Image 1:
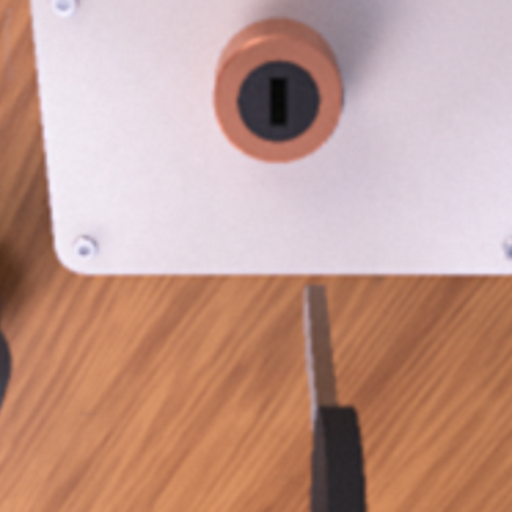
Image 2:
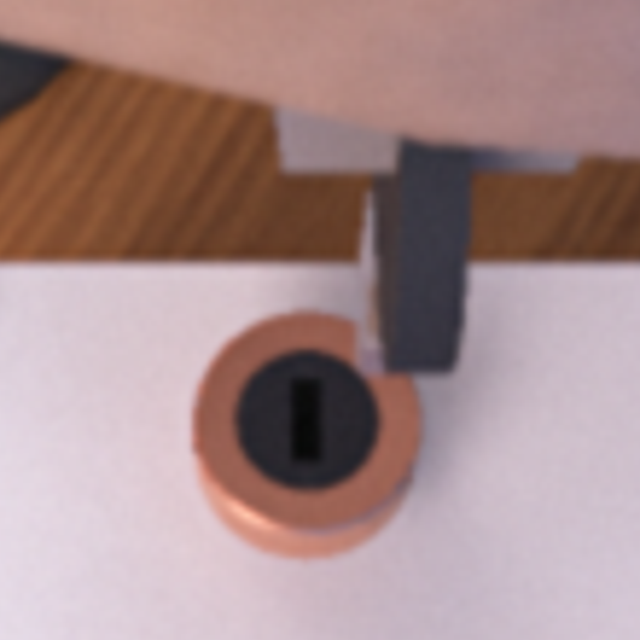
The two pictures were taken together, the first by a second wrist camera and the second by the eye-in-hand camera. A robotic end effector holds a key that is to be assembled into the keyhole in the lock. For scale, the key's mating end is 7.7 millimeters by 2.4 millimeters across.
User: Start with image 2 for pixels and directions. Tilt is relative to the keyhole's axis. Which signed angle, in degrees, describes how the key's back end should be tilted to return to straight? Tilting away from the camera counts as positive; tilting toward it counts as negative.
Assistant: +4°
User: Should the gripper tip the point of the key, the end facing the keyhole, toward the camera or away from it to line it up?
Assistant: Toward the camera
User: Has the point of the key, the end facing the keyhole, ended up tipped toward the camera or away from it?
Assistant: Away from it
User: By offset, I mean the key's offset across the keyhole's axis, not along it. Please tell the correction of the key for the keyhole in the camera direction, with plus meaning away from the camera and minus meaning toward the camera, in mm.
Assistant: +8 mm
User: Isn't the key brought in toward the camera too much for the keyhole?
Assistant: Yes
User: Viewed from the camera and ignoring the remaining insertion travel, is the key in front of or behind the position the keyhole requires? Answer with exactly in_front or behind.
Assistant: in_front
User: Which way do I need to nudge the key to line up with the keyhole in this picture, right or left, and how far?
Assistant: Left, 4 mm
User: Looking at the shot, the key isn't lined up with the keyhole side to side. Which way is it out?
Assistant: Right
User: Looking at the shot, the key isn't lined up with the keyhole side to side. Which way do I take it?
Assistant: Left
